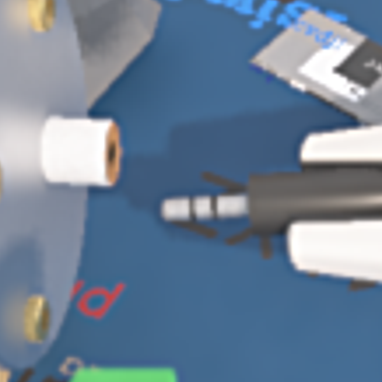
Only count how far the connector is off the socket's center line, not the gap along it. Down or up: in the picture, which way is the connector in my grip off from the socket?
down
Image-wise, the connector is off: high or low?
Low
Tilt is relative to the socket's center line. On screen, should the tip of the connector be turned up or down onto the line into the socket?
up
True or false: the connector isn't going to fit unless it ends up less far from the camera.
True
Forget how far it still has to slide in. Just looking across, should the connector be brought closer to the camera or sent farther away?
closer
